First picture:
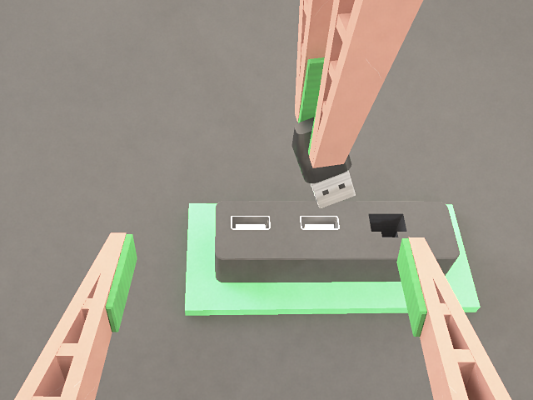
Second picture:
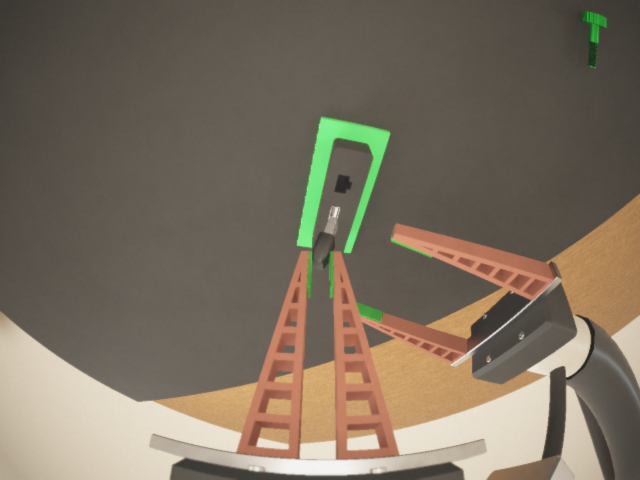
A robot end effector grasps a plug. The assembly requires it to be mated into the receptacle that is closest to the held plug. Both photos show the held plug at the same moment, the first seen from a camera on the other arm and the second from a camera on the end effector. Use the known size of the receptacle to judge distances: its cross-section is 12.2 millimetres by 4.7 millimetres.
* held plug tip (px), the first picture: (336, 198)
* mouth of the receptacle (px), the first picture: (319, 222)
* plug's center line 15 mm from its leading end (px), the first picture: (324, 162)
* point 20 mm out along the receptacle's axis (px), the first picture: (329, 187)
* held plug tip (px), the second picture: (333, 222)
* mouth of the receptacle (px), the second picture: (333, 215)
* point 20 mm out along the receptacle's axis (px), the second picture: (334, 235)
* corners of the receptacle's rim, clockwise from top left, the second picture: (332, 206), (339, 208), (335, 223), (328, 222)
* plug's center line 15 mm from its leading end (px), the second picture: (325, 243)
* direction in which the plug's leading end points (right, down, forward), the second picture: [0.32, -0.80, 0.50]
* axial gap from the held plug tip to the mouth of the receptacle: 1.2 cm
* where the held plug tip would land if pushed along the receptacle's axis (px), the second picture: (333, 210)
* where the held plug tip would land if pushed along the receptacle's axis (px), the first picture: (329, 219)
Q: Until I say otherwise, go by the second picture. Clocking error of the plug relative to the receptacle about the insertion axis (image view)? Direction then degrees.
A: CCW 10 deg
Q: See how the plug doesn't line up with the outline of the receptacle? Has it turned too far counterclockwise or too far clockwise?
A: counterclockwise
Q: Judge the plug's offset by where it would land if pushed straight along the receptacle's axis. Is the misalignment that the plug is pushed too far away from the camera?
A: No
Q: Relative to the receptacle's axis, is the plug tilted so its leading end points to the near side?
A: yes
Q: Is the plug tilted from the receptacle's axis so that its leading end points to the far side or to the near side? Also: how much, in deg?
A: near side, 18°
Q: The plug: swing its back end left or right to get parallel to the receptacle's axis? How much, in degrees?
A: right, 20°
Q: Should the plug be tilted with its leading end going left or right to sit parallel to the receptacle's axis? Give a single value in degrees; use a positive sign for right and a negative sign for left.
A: -20
